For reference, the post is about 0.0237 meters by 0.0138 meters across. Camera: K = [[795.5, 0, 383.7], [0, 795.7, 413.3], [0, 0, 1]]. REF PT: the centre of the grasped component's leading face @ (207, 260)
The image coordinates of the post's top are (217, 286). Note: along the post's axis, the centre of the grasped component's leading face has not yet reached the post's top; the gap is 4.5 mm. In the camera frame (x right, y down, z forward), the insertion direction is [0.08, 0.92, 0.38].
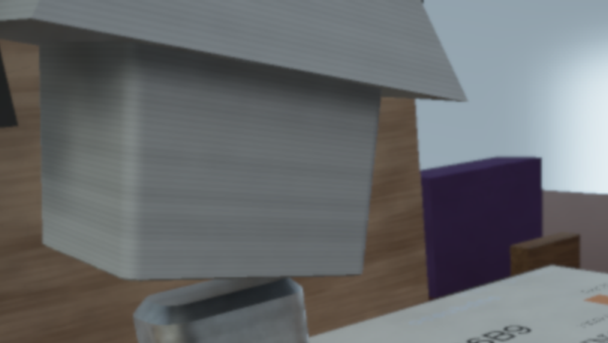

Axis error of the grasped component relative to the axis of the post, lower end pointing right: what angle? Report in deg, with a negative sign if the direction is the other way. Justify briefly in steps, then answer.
Lower end at (207, 260)
30 mm back along its center line: (218, 18)
If it were straight, that would be at (166, 15)
The difference has a component of 52.1 px right
At about 8.27 px/mm, that's 52.1 / 8.27 = 6.3 mm
Its top leans asin(6.3 / 30) = 12° that way, so its lower end points left
Answer: -12
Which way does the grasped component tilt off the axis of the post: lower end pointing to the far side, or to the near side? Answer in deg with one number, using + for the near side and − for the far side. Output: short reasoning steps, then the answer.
If it were straight, the grasped component would be seen about 80° from end-on
It's seen about 81° from end-on
Its top leans 81 - 80 = 1° to the far side, so its lower end points to the near side
Answer: 1
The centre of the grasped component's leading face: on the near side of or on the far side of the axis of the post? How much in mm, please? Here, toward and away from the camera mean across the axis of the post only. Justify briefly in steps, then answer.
Lower end at (207, 260), post at (217, 286)
Gap along the axis ≈ 4.5 mm
Pushed straight on, it lands at (213, 292)
Its miss has a component of 5.1 px to the near side
Scale that way ≈ 1.56 px/mm
Offset = 5.1 / 1.56 = 3.3 mm
Answer: 3.3 mm to the near side
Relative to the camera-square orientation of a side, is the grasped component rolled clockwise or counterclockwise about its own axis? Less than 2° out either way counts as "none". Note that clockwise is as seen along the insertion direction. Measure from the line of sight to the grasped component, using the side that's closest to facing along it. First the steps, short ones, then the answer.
Across its lower end, its midline runs from (78, 261) to (311, 259)
Square to the camera, that would run from (68, 248) to (337, 271)
So it's rolled about 31° counterclockwise
Answer: Counterclockwise
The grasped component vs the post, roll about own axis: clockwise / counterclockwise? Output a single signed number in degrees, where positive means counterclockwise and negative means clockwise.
2
